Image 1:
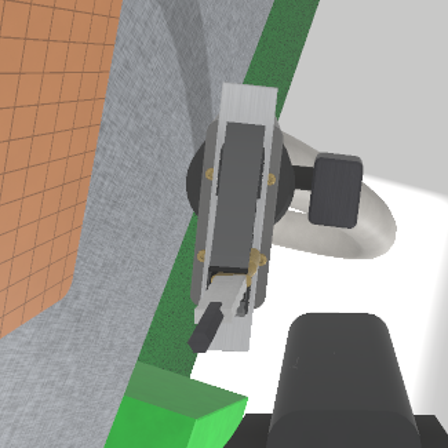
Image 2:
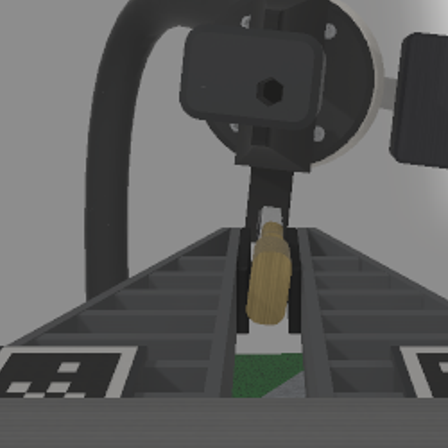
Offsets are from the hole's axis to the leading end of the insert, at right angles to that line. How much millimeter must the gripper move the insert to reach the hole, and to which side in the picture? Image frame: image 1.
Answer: 27.7 mm to the right
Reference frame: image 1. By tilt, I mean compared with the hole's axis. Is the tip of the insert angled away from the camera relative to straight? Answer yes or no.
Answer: yes
